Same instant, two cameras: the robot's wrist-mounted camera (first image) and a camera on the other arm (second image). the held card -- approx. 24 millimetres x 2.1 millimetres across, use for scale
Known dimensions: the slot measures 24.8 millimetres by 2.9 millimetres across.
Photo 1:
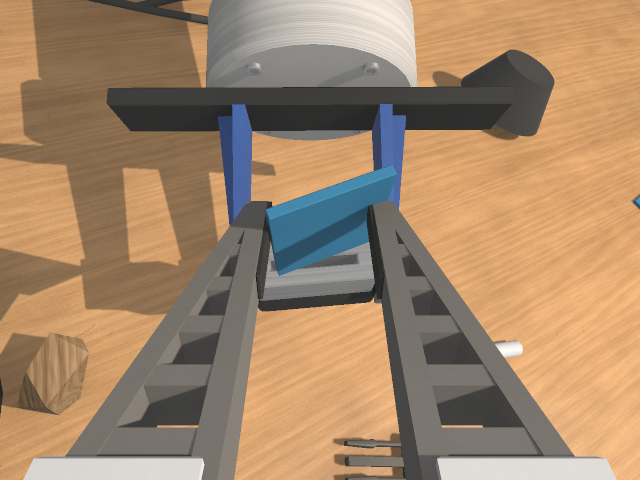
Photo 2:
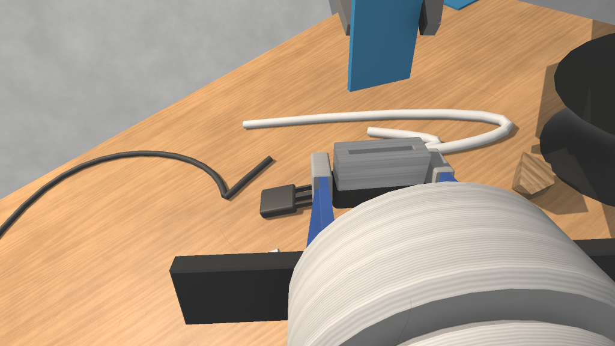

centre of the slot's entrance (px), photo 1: [314, 261]
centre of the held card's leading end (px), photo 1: [325, 254]
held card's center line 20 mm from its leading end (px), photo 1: [329, 219]
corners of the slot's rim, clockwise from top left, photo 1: [270, 260], [356, 253], [357, 262], [270, 270]
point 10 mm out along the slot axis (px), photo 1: [314, 249]
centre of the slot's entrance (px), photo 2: [381, 149]
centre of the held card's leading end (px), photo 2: [379, 84]
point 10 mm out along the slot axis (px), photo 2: [385, 126]
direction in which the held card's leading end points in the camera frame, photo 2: [0.02, 0.76, 0.65]
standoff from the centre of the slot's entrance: 0.0238 m
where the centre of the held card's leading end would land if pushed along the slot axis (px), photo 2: [371, 140]
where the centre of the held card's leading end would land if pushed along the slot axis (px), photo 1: [324, 282]

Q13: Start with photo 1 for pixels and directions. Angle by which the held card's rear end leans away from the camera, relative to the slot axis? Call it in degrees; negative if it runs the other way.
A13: 1

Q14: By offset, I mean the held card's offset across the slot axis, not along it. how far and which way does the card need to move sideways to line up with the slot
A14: 2.9 mm left

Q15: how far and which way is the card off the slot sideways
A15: 2.9 mm right

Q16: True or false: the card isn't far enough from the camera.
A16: True

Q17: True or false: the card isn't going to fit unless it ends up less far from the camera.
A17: False

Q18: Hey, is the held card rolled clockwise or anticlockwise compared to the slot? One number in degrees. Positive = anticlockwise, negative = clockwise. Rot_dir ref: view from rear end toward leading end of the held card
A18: 17

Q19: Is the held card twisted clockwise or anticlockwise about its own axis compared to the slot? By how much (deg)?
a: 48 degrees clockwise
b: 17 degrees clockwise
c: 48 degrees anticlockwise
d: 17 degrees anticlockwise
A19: d

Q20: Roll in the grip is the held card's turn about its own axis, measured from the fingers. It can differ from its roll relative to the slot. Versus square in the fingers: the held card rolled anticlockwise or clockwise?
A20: anticlockwise

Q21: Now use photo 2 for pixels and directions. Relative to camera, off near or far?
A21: Far

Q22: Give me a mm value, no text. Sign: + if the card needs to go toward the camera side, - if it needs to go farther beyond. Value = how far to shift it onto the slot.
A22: 5.2
